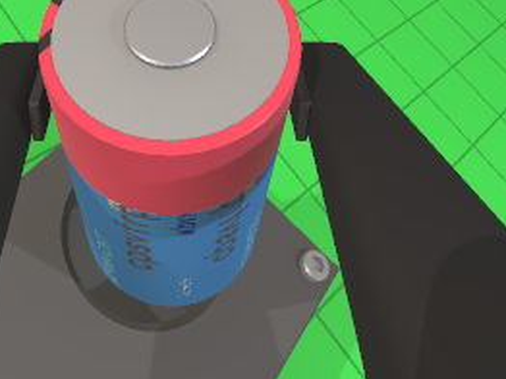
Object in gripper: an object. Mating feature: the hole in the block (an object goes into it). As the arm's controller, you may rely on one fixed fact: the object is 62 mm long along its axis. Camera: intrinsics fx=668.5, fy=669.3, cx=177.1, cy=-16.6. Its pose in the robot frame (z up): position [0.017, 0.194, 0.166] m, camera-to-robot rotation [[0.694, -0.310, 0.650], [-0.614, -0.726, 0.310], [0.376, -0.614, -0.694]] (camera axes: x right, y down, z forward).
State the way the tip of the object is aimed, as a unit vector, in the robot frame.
[0.30, -0.23, -0.93]
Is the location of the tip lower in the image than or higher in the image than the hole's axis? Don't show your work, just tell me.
Lower
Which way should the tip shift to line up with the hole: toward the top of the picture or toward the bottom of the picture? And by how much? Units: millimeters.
Up, 1.4 mm
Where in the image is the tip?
x=171, y=216
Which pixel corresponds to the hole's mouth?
x=148, y=234
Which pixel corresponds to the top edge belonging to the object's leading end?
x=172, y=139
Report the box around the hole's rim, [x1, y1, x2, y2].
[71, 159, 220, 319]
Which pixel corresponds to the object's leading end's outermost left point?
x=87, y=215
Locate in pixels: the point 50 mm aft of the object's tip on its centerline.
x=170, y=78
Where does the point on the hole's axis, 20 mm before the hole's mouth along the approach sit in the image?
x=184, y=196
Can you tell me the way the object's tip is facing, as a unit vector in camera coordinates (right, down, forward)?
[0.00, 0.64, 0.76]
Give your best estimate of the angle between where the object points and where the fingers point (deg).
68.6°
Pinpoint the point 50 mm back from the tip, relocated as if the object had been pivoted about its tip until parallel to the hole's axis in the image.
x=300, y=85
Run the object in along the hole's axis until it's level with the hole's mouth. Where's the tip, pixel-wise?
x=147, y=240
